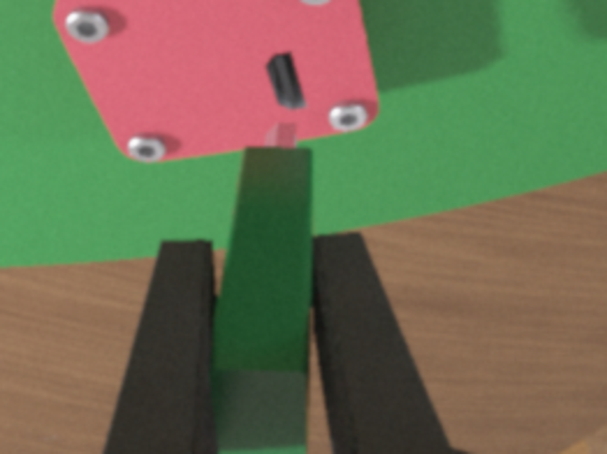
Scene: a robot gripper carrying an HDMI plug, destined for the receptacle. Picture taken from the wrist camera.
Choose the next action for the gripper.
Swing the HDMI plug's tail end 5 deg right and 20 deg to the far side, pivoting on its tip. Roll it 11 deg counterclockwise, as seen from its tail end. Move the HDMI plug 2 mm right and 2 mm to the far side. Then slide it straight in.

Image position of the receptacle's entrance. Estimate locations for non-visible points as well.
(285, 82)

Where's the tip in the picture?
(281, 161)

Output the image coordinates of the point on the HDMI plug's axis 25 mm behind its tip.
(272, 268)

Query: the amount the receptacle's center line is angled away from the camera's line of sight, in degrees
47

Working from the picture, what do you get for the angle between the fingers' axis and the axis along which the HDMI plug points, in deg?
11

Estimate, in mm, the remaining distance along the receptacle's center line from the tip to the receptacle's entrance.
18 mm

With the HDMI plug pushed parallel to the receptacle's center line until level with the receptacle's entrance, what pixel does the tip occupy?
(275, 75)
